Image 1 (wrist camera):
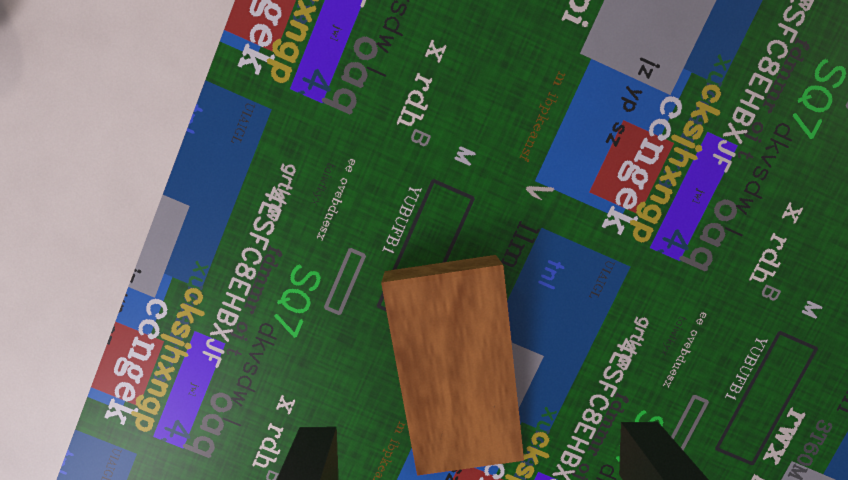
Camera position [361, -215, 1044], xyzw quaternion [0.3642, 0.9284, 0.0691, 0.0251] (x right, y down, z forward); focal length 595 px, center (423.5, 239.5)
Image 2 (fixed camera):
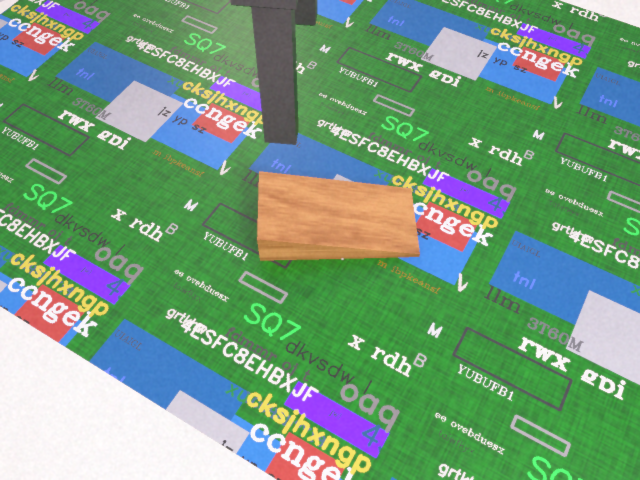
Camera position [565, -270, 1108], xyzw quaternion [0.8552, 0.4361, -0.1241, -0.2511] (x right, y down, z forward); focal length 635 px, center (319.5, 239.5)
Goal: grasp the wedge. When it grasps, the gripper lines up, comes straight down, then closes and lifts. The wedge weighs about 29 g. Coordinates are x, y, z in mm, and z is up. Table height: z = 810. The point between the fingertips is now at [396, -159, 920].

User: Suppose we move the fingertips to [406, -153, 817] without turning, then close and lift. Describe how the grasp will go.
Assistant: It's held firmly, and lifts cleanly.

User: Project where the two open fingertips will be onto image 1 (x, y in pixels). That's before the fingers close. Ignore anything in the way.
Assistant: [368, 348] and [524, 345]

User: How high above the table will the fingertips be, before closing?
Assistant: 7 mm
